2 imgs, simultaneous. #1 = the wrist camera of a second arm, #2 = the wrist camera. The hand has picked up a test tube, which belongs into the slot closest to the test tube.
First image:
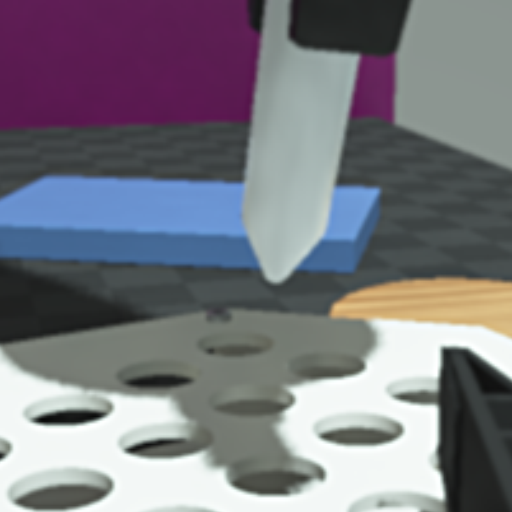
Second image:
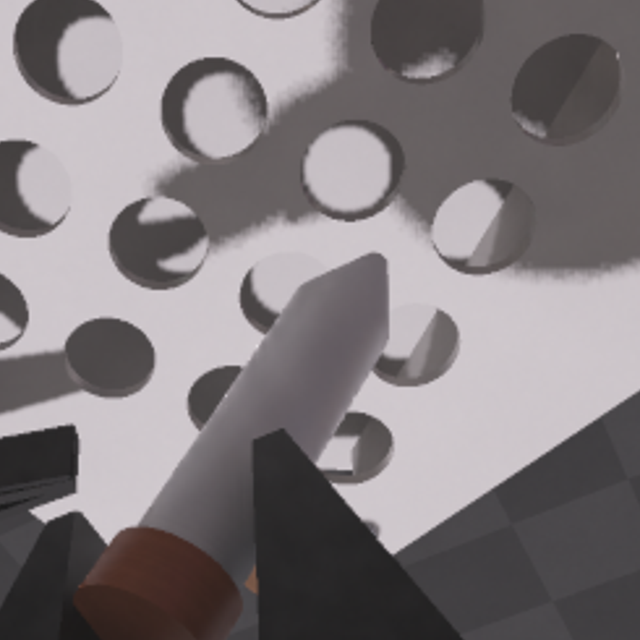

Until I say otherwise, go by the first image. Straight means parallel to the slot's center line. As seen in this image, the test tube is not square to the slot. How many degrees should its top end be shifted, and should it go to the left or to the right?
7 degrees, to the left

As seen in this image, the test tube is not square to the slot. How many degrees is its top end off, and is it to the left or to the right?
7 degrees, to the right

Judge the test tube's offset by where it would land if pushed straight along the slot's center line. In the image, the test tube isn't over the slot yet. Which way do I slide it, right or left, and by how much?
Left, 4.0 mm

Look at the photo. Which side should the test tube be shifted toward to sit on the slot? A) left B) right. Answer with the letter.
A

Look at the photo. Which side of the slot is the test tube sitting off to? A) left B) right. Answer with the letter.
B

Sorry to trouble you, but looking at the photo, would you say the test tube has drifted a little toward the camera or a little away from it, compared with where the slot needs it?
away

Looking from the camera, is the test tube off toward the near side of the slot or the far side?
Far side

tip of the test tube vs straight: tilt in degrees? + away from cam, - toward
+29°

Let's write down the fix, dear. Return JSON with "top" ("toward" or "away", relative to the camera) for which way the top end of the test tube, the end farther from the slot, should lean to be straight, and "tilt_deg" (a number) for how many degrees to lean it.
{"top": "away", "tilt_deg": 29}
